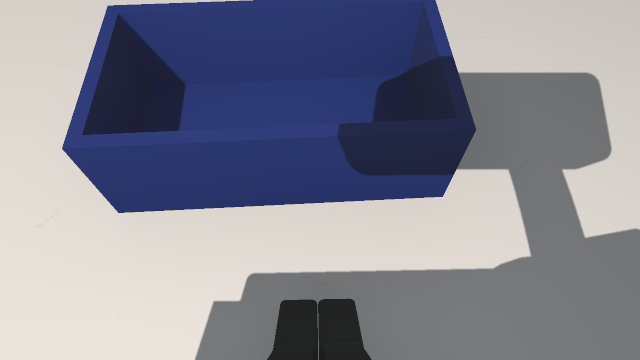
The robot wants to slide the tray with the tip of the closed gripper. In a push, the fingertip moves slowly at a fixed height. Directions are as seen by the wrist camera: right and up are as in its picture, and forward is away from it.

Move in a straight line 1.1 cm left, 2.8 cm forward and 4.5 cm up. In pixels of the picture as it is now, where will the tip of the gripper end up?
(283, 153)

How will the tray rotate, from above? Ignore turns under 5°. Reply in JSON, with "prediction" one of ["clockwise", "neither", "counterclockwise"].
{"prediction": "neither"}
